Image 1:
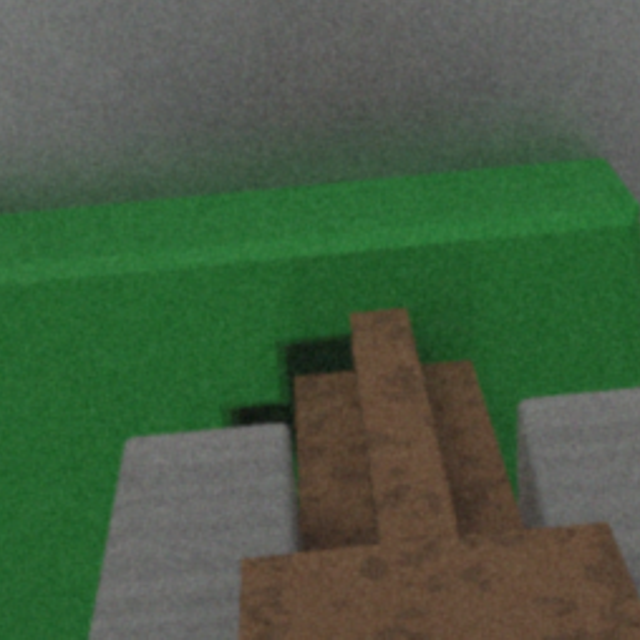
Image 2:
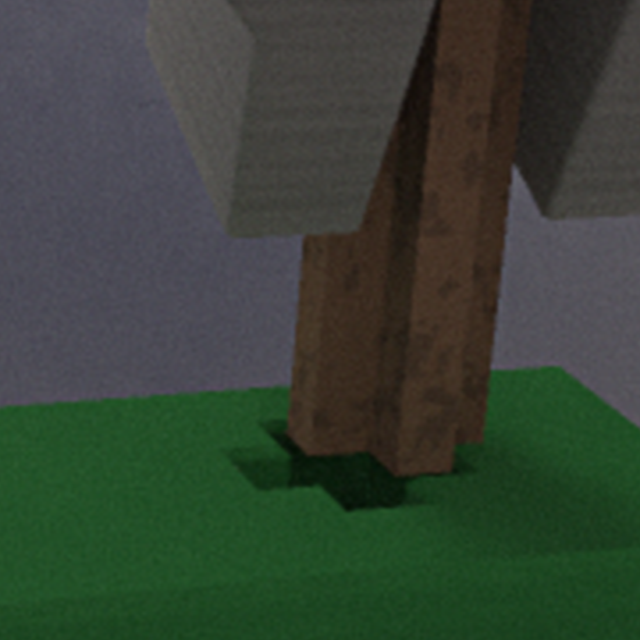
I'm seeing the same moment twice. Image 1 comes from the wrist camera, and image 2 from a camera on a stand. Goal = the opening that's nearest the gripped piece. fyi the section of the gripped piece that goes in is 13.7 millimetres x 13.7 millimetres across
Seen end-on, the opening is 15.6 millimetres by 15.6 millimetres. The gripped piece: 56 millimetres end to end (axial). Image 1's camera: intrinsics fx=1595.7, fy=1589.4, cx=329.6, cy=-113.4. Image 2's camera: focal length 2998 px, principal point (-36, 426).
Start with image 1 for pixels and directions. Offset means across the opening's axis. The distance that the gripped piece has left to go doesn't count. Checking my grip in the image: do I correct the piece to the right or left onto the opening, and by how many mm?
Left, 4.4 mm

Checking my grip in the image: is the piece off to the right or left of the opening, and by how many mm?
Right, 4.4 mm

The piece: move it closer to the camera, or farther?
Farther

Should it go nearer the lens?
No

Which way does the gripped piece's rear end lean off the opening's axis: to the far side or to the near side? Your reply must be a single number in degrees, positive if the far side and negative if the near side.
0

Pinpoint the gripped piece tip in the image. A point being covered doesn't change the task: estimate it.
(385, 395)

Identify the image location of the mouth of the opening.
(334, 440)

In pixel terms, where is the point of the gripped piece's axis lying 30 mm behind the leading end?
(421, 608)

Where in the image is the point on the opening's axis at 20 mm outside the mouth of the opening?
(346, 577)

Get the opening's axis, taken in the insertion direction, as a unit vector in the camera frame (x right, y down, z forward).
[-0.04, -0.10, 0.99]

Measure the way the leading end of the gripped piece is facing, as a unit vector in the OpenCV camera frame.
[-0.04, -0.10, 0.99]

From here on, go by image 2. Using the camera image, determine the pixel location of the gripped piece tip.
(384, 437)

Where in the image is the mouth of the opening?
(348, 461)

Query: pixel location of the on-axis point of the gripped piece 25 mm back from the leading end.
(416, 108)

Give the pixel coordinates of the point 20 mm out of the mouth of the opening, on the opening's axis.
(373, 195)

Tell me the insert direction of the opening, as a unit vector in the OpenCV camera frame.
[-0.04, 0.93, 0.37]

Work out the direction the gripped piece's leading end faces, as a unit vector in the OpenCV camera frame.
[-0.04, 0.93, 0.37]

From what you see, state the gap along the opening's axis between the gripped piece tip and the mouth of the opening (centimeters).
0.02 cm

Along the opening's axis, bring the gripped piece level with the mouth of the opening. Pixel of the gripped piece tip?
(384, 439)

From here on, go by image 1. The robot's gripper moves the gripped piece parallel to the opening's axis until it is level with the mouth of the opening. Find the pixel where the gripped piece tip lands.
(385, 394)

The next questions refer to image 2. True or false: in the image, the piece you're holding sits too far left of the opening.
False

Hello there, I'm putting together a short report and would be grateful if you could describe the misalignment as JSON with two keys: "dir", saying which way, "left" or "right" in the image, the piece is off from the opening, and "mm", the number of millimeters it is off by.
{"dir": "right", "mm": 2.4}

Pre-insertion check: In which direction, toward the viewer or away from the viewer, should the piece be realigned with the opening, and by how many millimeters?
Toward the viewer, 4.8 mm

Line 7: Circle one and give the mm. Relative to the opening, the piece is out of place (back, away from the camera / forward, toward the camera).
Back, away from the camera, 4.8 mm
